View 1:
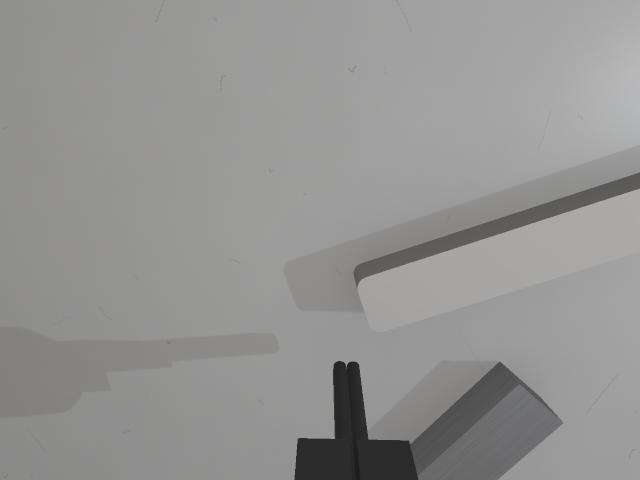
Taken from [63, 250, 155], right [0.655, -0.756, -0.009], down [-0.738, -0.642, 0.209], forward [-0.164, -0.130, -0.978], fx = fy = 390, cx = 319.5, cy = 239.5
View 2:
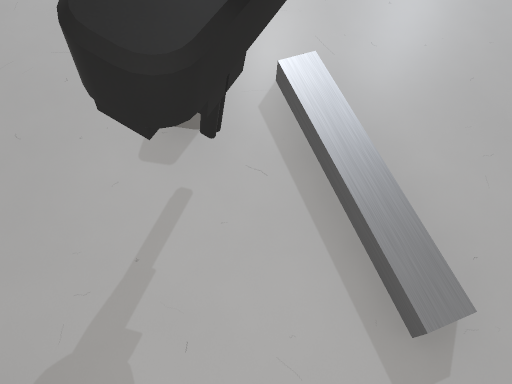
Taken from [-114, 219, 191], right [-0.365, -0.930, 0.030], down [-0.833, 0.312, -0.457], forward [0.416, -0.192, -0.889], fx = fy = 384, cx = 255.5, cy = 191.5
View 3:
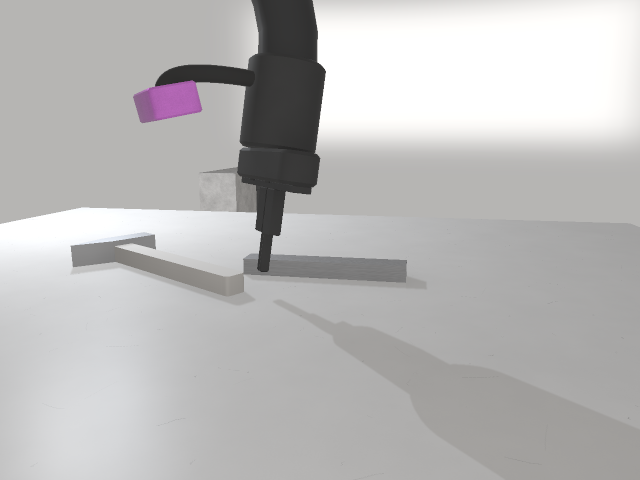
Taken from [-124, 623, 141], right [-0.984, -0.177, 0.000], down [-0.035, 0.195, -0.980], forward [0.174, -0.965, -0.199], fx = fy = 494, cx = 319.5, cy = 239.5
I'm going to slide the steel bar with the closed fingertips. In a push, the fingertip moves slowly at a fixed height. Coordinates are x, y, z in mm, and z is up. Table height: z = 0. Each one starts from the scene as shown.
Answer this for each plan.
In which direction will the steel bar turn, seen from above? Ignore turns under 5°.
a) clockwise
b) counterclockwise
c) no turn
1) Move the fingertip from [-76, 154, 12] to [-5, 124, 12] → a
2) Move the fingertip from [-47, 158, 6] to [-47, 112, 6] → b
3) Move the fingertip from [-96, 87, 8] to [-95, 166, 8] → a
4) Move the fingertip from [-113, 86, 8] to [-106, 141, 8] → a
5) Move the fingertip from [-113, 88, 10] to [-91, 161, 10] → a
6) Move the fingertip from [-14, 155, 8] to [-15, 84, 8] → a
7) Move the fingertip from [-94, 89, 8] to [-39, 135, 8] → a
